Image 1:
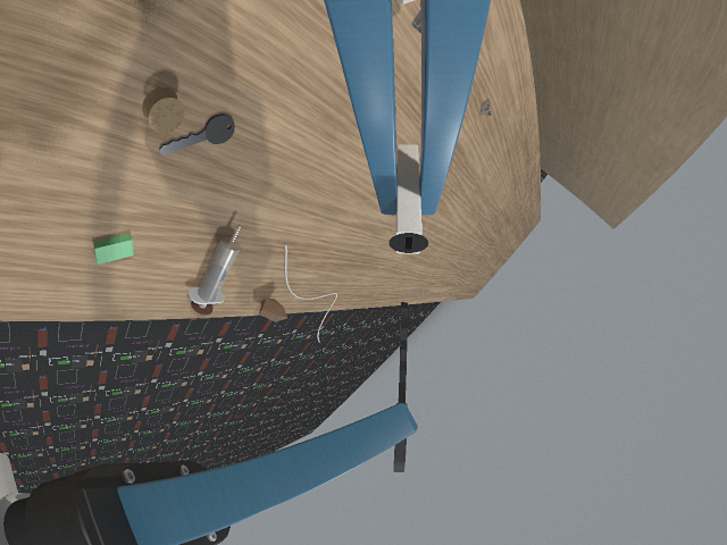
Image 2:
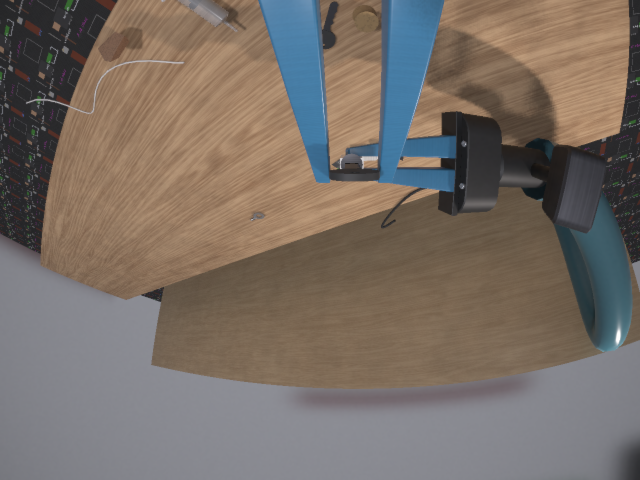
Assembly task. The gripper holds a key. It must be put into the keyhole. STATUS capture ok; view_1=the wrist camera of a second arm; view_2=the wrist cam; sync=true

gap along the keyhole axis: 23.5 mm
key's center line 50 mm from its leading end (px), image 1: (399,455)
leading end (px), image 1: (404,303)
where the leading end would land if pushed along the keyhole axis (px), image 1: (404,243)
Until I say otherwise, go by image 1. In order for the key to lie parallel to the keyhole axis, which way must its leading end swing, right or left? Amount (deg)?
0°
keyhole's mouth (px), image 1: (408,243)
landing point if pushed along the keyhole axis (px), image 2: (351,162)
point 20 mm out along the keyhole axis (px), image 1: (408,294)
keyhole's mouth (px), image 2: (351,164)
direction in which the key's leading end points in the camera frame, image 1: [0.06, -0.90, 0.43]
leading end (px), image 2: (352,165)
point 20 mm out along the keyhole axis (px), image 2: (352,167)
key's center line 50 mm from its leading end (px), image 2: (354,176)
